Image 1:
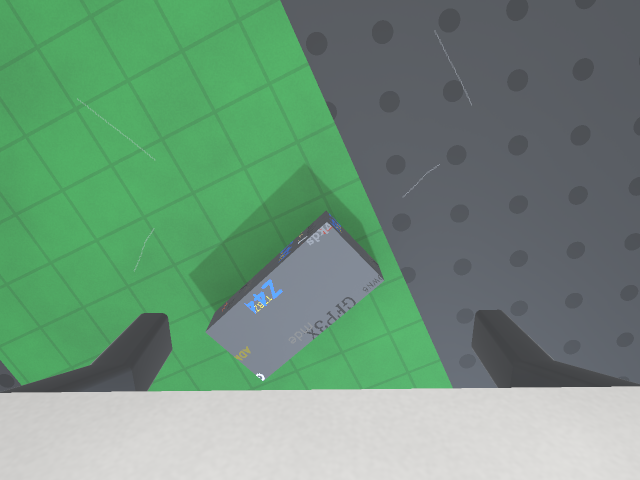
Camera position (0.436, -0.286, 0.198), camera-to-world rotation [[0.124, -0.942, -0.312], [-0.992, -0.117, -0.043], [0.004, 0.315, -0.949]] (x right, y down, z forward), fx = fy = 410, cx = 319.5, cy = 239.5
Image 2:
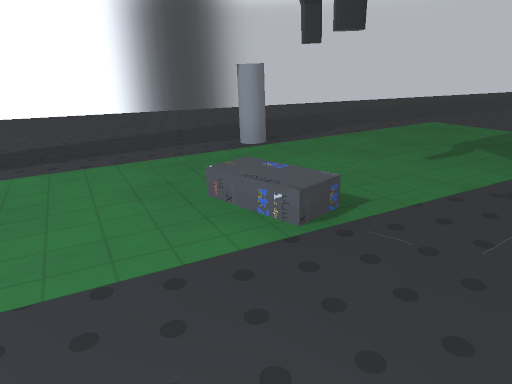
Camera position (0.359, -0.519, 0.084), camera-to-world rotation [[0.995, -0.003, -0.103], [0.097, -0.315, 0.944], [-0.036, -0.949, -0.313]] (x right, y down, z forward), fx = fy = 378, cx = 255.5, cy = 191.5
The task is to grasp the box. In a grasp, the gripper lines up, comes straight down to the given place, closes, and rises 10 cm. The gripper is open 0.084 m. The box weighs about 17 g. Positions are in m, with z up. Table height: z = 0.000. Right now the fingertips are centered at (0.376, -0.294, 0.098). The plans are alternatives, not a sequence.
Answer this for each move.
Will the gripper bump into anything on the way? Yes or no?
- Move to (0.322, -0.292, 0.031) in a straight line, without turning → No
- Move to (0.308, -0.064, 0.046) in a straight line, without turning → Yes
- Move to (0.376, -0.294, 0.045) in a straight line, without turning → No
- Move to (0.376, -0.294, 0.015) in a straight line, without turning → No
